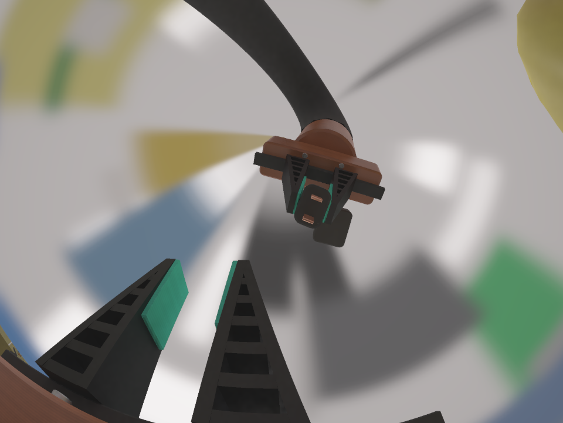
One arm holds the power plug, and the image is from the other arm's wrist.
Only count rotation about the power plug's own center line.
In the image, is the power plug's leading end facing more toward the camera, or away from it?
toward

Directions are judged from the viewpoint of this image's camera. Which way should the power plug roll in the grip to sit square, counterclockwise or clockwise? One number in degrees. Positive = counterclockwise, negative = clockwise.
6

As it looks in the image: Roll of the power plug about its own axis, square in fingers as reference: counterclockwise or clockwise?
clockwise

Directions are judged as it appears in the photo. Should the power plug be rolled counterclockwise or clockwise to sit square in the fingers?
counterclockwise

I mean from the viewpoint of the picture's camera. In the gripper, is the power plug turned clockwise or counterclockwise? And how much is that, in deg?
6° clockwise
